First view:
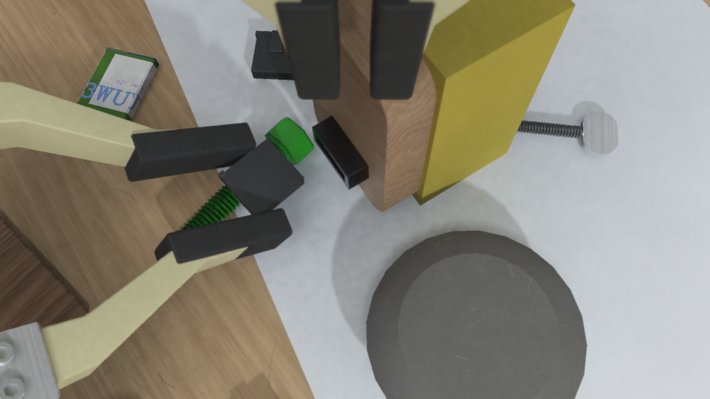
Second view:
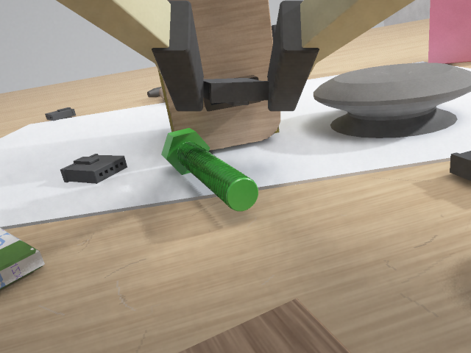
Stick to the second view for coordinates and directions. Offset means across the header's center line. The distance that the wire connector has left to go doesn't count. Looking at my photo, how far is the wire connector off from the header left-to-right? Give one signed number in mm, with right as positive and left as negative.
-5 mm
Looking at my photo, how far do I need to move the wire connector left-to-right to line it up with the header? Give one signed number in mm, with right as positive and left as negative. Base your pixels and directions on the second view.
+5 mm
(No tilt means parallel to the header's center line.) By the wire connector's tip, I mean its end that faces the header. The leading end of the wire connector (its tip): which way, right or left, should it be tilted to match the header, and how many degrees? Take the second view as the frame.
Right, 10°
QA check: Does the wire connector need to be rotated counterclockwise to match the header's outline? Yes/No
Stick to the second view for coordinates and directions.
Yes
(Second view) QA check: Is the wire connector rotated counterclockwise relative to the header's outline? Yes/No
No
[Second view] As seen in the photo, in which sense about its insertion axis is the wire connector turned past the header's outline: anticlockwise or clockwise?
clockwise
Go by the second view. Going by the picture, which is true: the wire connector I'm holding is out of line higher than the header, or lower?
higher
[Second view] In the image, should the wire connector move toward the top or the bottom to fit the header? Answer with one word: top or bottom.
bottom
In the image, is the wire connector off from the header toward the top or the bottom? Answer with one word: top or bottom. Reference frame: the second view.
top
